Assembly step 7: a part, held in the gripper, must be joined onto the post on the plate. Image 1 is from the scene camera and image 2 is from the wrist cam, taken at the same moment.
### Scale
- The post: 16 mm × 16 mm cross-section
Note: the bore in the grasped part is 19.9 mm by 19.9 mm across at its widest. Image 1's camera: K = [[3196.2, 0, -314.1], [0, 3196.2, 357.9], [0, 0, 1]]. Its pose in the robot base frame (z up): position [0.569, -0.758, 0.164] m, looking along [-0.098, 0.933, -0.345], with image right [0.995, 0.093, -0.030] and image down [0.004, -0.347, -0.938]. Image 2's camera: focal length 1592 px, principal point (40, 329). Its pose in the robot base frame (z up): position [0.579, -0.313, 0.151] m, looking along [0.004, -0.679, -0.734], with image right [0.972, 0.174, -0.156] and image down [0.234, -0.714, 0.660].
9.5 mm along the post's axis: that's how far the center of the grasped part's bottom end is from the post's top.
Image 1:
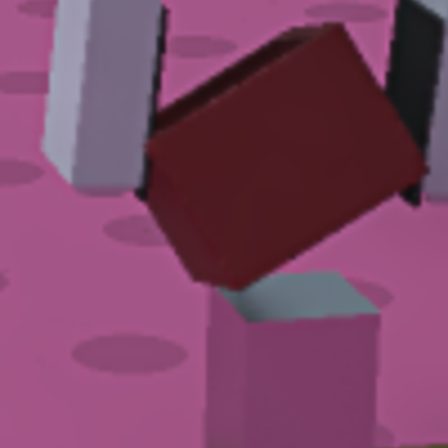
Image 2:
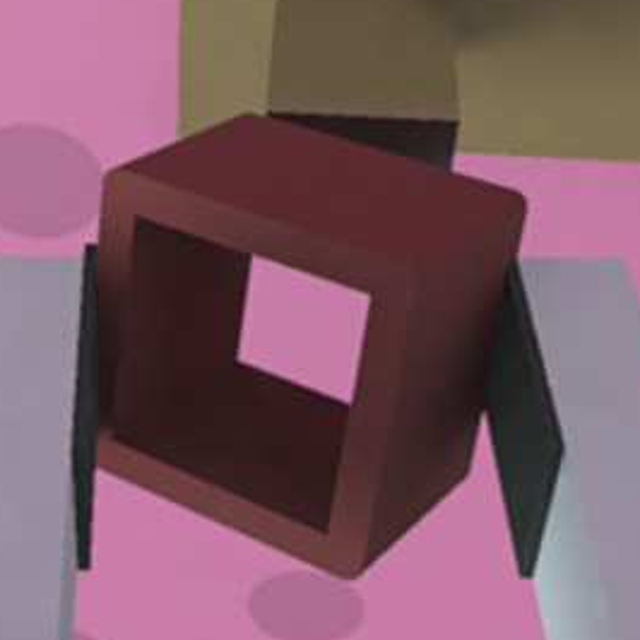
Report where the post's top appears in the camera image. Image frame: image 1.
(293, 295)
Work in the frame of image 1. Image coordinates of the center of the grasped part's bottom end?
(308, 228)
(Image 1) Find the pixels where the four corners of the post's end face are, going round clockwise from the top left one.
(208, 279), (336, 270), (380, 312), (247, 322)
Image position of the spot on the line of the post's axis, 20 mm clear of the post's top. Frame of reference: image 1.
(299, 133)
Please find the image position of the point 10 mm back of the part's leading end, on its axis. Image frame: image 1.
(264, 156)
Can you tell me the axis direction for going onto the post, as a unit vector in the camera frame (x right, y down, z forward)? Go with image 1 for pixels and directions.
[0.03, 0.94, 0.35]
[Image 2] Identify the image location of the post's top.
(353, 192)
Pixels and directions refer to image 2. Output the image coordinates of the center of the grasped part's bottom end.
(353, 294)
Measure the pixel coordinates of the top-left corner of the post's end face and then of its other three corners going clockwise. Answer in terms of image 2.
(265, 110), (459, 120), (436, 269), (257, 258)
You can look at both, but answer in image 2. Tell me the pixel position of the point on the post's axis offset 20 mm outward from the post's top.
(350, 346)
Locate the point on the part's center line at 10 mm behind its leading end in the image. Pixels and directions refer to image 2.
(294, 332)
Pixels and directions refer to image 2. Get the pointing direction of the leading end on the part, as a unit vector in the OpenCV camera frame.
[0.61, -0.32, 0.73]
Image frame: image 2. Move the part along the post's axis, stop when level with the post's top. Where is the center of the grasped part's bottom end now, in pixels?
(354, 225)
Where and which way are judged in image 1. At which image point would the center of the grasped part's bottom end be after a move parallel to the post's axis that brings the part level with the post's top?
(305, 305)
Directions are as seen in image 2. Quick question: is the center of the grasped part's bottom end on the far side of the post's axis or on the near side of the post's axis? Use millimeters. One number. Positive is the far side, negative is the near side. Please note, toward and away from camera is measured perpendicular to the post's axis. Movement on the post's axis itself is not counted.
4
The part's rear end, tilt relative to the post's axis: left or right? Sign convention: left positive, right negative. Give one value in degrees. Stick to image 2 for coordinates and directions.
27
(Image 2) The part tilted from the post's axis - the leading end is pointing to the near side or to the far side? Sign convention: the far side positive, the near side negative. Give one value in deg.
20
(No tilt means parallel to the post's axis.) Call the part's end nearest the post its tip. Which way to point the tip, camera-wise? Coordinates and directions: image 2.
Toward the camera.
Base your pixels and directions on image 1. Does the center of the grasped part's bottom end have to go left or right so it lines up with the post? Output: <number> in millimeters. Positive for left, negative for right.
2
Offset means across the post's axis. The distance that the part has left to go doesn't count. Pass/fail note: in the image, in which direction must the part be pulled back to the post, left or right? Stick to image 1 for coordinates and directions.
Left
